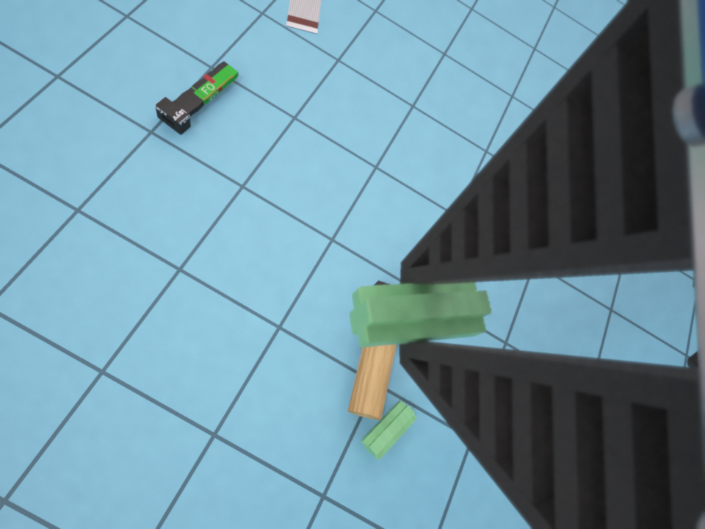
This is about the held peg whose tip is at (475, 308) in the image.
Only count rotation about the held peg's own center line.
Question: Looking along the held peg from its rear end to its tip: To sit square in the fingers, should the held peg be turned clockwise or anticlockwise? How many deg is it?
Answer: Clockwise, 15 deg

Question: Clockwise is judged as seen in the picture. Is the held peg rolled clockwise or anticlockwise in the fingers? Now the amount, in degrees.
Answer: Anticlockwise, 15 deg

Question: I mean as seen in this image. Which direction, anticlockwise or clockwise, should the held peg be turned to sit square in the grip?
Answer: Clockwise
